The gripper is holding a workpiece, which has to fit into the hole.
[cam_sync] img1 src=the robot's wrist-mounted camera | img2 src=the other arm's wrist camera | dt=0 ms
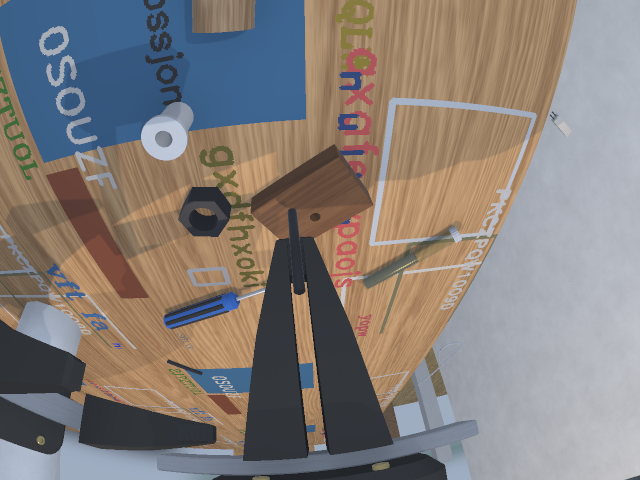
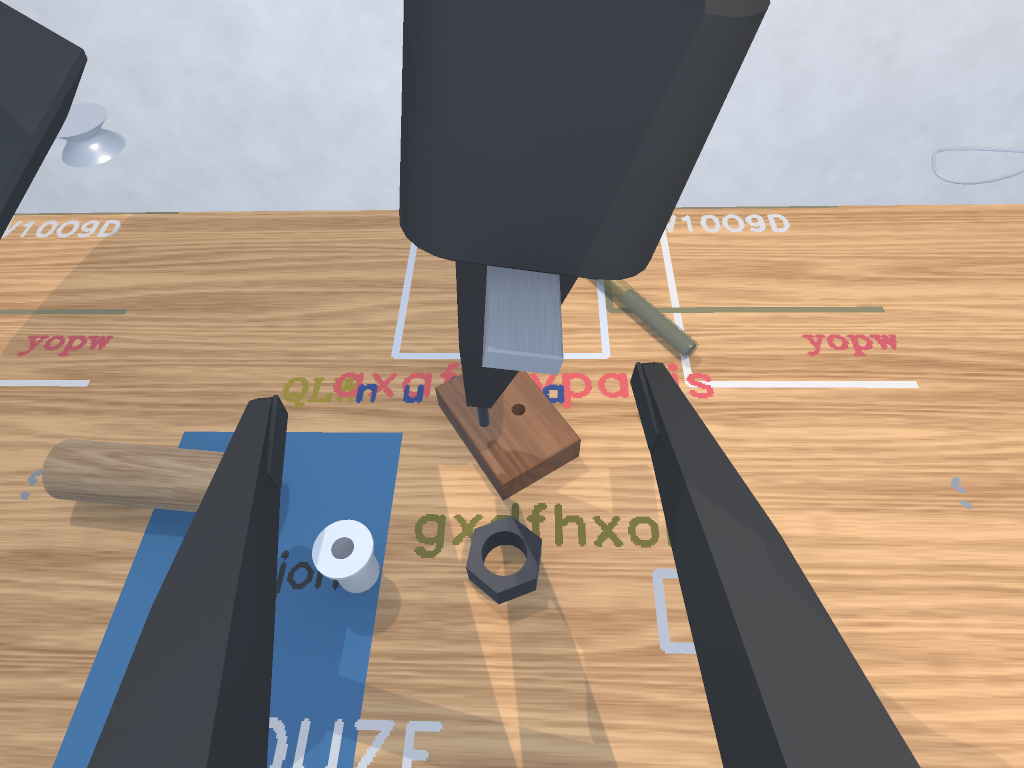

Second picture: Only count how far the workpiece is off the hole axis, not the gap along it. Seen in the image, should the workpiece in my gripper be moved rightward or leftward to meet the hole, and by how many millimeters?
Rightward, 14.5 mm
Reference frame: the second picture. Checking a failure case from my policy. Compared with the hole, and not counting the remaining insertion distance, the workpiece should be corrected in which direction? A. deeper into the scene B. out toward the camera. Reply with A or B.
A
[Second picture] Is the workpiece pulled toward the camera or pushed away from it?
pulled
